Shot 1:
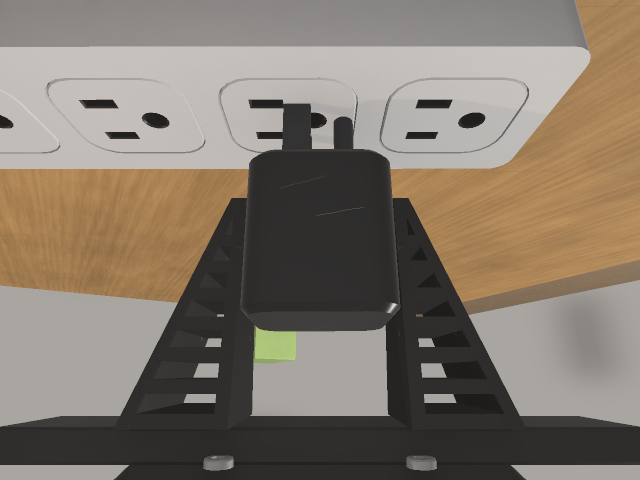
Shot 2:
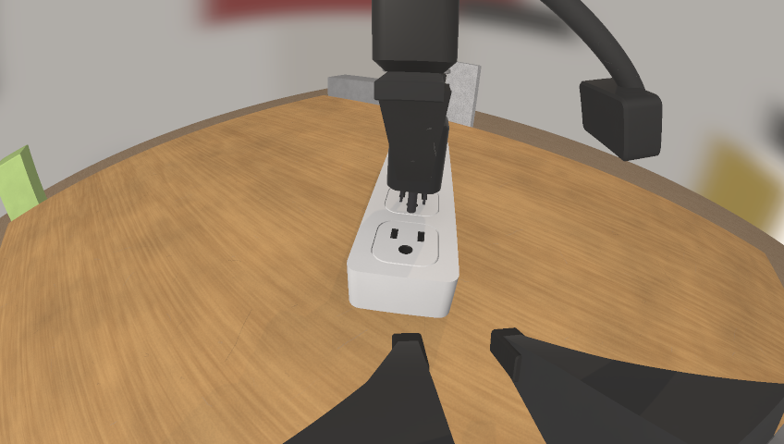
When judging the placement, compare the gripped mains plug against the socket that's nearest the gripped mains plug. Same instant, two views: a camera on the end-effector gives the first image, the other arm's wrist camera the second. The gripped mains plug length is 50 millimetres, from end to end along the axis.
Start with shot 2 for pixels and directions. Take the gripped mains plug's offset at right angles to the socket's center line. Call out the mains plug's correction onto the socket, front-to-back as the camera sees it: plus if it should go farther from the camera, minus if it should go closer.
+7.2 mm
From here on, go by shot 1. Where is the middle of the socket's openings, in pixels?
(290, 120)
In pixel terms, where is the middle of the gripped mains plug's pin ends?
(319, 121)
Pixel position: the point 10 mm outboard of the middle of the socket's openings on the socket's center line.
(289, 155)
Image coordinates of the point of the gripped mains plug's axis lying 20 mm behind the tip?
(319, 193)
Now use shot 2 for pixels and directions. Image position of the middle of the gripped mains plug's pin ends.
(412, 205)
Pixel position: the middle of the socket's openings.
(412, 199)
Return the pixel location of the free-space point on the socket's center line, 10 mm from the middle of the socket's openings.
(414, 183)
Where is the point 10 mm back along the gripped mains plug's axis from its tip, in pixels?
(413, 189)
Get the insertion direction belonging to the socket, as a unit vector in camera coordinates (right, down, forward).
[-0.05, 0.83, 0.56]
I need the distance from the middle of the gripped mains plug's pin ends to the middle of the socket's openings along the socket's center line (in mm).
0.2
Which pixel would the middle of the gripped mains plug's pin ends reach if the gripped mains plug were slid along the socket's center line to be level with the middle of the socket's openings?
(411, 206)
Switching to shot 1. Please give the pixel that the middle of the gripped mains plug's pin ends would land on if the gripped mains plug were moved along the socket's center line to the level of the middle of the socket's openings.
(319, 120)
